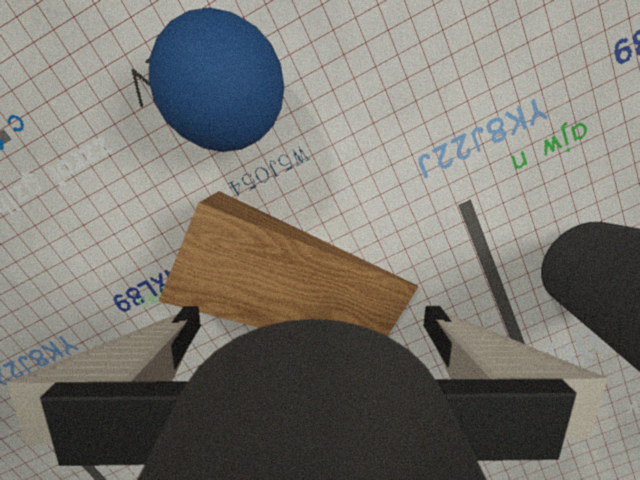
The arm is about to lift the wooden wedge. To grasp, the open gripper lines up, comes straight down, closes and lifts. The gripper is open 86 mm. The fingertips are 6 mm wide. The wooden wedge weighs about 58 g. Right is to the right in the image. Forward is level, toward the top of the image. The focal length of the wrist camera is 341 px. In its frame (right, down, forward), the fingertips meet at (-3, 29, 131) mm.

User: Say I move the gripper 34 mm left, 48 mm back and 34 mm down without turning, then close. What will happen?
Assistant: The fingers miss it, and close on air.

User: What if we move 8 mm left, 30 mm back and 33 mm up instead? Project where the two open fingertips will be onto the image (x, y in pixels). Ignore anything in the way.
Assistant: (149, 457) and (421, 453)

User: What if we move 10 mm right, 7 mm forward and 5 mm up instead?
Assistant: (220, 306) and (455, 306)
